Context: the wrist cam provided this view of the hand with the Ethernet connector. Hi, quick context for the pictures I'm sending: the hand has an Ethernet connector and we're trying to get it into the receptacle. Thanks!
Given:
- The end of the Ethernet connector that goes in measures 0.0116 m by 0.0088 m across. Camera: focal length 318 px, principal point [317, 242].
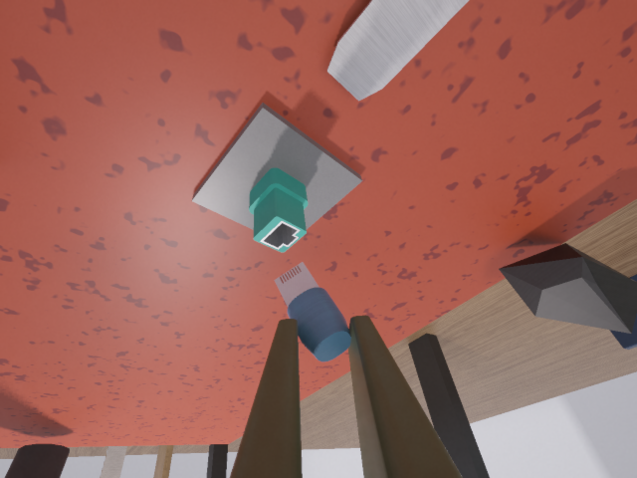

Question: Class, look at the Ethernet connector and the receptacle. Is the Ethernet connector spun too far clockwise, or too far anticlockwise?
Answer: clockwise

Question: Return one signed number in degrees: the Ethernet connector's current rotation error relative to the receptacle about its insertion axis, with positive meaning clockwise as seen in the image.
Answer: 28.4

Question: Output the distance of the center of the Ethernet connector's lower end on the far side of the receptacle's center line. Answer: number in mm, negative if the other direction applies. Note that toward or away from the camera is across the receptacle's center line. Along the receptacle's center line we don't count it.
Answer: 3

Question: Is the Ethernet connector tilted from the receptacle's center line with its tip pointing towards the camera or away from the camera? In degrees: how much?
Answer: away, 13.8°

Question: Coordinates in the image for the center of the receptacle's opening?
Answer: [279, 235]

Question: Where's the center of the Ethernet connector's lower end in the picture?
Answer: [292, 276]

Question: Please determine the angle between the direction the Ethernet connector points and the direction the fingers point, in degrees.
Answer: 21.7°

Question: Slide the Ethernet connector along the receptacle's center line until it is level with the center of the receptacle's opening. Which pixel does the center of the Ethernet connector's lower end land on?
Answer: [289, 240]

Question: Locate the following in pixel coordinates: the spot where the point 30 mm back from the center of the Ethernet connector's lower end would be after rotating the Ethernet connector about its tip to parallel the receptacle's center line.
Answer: [298, 361]

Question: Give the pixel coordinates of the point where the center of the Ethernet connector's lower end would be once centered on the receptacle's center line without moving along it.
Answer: [281, 272]
